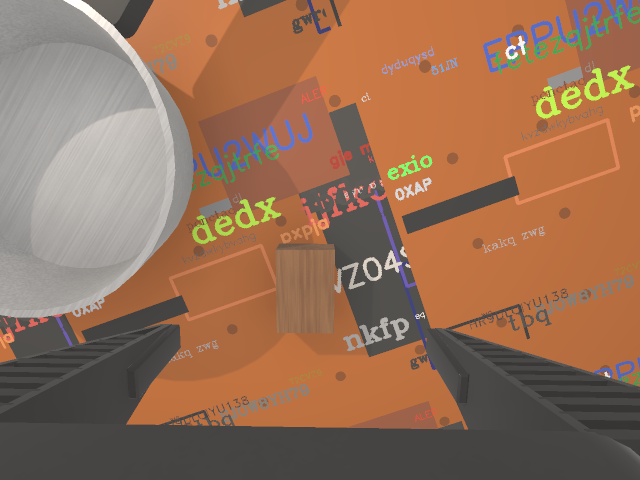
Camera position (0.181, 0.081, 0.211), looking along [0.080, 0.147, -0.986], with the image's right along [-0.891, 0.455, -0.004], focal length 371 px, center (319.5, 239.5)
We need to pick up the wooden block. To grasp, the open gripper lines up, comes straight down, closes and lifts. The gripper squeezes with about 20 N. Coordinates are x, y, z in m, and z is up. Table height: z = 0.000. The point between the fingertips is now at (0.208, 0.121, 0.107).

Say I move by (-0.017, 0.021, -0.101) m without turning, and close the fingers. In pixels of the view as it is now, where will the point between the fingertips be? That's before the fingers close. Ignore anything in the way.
(355, 280)

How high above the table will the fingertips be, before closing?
0.006 m

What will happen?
A finger hits the wooden block on the way in.
